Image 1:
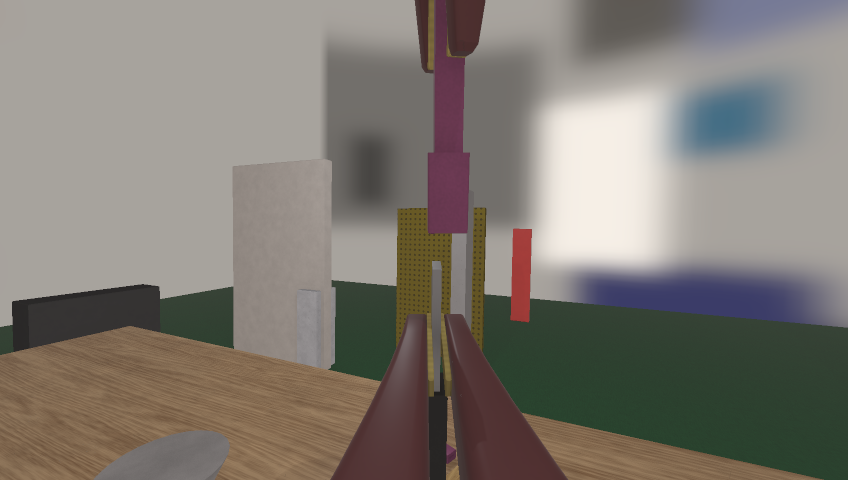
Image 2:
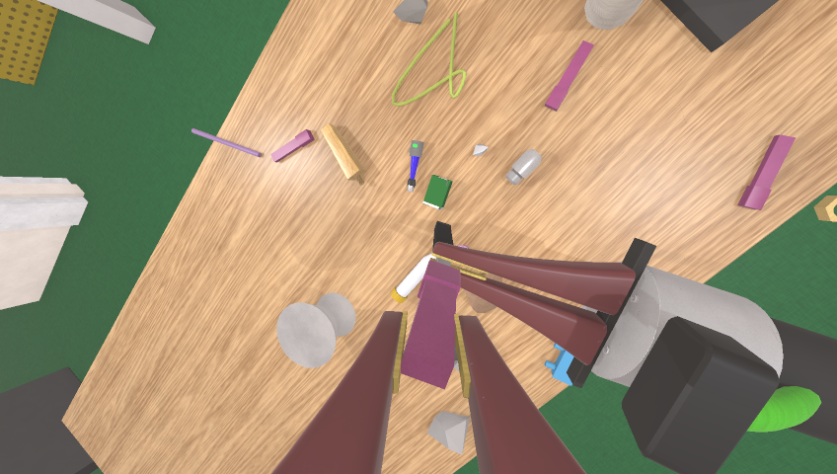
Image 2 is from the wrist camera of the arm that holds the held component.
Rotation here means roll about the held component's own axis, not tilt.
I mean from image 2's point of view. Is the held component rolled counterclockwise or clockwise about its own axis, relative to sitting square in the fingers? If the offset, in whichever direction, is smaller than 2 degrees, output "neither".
Clockwise
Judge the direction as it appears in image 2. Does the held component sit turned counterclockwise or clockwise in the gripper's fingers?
Clockwise
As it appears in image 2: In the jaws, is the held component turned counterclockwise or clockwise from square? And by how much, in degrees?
15 degrees clockwise
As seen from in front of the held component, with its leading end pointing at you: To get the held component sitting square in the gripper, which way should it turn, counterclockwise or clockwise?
Clockwise
